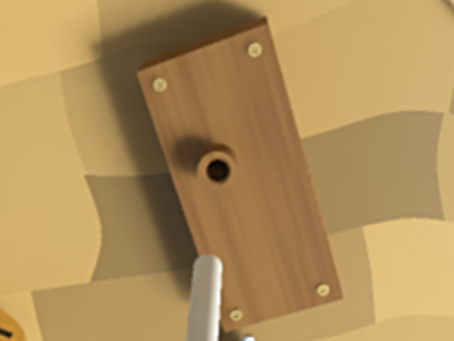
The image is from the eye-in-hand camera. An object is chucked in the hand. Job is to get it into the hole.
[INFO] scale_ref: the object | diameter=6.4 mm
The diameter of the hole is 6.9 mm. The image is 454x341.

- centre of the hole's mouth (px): [217, 171]
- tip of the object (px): [207, 266]
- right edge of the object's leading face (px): [221, 267]
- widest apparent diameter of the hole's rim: 23 px
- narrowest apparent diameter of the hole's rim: 22 px
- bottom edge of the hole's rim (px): [216, 182]
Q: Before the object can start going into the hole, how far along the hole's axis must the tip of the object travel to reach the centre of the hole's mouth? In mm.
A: Can't tell exactly when looking along the axis: about 51 to 81 mm. A side view would settle it.
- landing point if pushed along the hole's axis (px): [216, 182]
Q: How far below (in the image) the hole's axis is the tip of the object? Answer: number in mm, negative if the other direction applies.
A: 3.5
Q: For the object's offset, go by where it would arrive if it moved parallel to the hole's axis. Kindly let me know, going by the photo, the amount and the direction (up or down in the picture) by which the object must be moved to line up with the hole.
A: Up, 3.5 mm
